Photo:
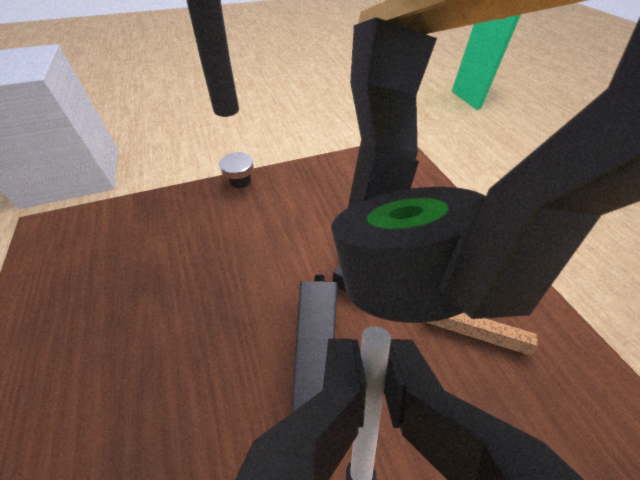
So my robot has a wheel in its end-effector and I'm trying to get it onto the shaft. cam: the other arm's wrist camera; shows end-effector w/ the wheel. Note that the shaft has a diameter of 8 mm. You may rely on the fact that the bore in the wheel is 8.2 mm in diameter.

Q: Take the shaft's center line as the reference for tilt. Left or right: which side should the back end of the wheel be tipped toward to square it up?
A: Right
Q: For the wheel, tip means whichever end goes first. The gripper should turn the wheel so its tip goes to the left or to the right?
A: So the tip goes to the left.
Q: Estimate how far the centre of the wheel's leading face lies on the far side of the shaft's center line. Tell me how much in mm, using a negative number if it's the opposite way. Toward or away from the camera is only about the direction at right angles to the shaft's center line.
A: 4.5
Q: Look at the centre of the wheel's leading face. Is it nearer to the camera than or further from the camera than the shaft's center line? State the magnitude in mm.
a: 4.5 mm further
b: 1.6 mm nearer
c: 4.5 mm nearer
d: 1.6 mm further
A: a
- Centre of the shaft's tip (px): (376, 335)
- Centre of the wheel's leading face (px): (414, 278)
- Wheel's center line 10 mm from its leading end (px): (410, 245)
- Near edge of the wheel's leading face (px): (413, 325)
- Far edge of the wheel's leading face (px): (415, 246)
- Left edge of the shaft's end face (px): (362, 332)
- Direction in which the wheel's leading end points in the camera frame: [0.23, 0.89, 0.39]
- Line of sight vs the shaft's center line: 50°
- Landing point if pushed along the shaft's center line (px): (406, 331)
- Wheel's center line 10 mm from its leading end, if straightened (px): (420, 244)
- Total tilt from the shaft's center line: 14°
